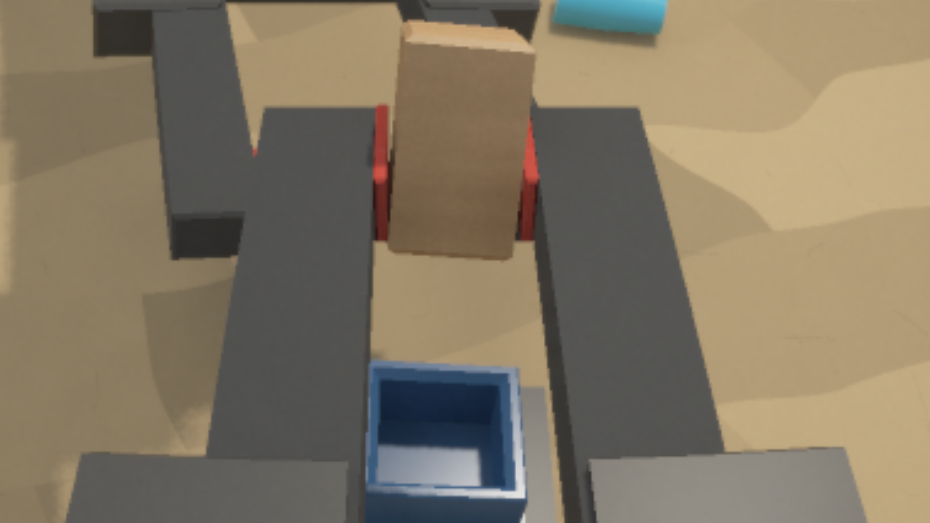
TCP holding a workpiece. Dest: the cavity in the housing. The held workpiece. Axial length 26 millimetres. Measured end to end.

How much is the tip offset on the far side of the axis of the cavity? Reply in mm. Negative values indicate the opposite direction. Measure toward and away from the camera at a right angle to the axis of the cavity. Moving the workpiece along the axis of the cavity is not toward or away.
0.1

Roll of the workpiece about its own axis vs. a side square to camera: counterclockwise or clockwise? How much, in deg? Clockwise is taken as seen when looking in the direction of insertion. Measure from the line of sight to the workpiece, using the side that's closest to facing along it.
6° counterclockwise

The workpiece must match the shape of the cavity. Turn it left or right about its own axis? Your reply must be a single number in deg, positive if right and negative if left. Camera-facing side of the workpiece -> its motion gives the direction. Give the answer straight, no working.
0

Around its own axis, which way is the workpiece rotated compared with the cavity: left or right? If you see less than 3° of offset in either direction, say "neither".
neither

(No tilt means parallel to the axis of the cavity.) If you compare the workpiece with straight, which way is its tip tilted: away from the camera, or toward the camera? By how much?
Toward the camera, 28 degrees

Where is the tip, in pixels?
(445,240)

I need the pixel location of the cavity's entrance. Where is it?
(441,427)

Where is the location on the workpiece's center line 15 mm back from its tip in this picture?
(457,121)

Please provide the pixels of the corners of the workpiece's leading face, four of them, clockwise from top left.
(391,220), (492,227), (504,261), (393,253)

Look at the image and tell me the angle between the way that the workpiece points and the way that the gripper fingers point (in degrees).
114

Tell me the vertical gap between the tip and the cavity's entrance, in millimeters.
40.0

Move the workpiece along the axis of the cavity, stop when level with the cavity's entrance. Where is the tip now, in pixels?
(417,422)
